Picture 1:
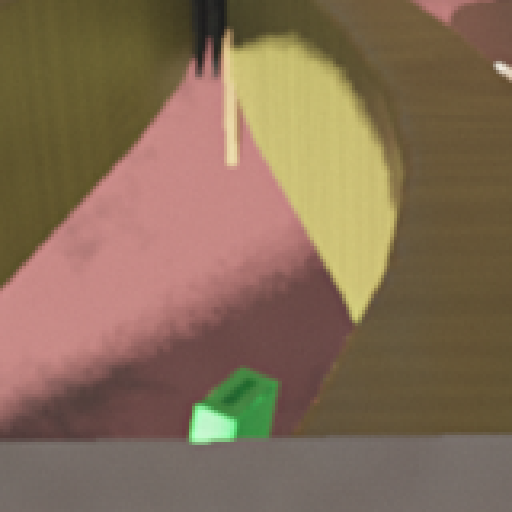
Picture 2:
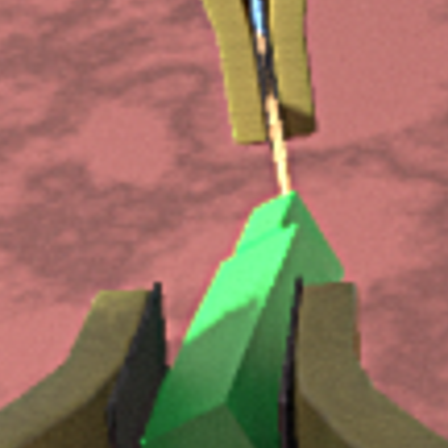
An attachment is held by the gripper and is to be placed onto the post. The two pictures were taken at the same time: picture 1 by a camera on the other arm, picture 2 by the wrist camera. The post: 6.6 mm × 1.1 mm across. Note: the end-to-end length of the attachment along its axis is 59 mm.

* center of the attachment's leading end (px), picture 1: [239, 392]
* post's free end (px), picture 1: [234, 152]
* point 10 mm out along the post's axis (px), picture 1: [237, 228]
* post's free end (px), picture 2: [285, 181]
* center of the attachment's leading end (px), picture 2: [300, 241]
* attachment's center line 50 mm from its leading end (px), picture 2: [227, 430]
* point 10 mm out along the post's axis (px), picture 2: [291, 212]
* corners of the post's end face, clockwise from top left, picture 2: [278, 157], [286, 156], [293, 204], [285, 205]
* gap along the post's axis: 29.2 mm
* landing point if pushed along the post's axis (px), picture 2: [281, 146]
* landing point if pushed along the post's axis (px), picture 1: [231, 172]
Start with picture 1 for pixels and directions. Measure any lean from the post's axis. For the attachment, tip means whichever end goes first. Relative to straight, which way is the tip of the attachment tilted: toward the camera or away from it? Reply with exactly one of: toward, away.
away
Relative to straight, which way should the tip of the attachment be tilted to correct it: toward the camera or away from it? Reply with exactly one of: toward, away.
toward
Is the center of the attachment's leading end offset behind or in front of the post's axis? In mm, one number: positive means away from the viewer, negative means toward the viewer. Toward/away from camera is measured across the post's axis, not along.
-4.7
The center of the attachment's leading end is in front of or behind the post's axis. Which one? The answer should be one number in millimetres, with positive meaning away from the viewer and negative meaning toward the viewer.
-4.7
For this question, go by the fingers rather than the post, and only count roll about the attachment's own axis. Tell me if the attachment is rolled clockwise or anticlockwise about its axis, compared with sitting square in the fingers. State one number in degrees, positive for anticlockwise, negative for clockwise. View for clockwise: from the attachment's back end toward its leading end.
28
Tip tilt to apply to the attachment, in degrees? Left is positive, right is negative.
+12°
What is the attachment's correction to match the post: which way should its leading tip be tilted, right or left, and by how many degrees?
Left, 12 degrees
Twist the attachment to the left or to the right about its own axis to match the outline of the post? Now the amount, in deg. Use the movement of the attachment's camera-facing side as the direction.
right, 24°
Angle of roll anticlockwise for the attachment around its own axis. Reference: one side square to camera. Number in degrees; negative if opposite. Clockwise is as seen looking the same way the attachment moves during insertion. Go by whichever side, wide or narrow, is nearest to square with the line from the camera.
23
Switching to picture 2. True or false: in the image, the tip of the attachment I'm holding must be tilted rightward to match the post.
False
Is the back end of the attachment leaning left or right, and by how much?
Left, 10°
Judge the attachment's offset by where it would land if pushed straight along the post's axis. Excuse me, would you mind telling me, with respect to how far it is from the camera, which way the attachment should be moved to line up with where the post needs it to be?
Farther from the camera
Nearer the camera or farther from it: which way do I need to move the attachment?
Farther from it.
